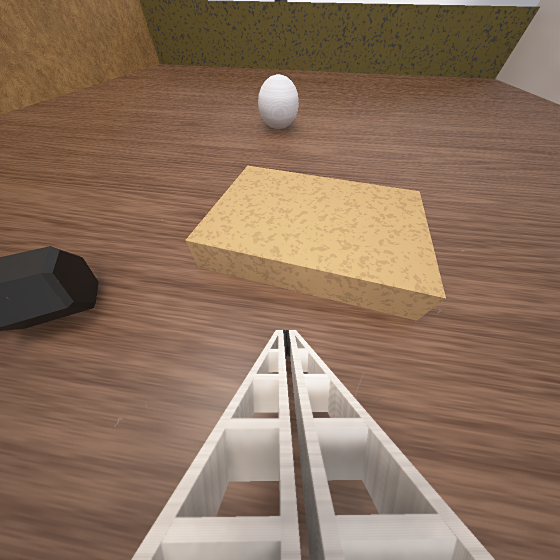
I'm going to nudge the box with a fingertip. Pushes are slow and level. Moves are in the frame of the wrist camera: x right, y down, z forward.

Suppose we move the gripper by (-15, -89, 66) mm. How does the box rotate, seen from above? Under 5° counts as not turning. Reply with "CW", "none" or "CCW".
CW

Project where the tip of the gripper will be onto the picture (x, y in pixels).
(266, 215)

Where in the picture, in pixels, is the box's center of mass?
(315, 227)

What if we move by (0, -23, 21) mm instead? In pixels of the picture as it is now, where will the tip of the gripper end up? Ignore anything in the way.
(284, 292)

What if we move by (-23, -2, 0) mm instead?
(244, 331)

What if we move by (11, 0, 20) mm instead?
(300, 326)

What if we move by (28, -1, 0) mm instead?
(335, 332)

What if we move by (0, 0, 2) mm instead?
(285, 333)
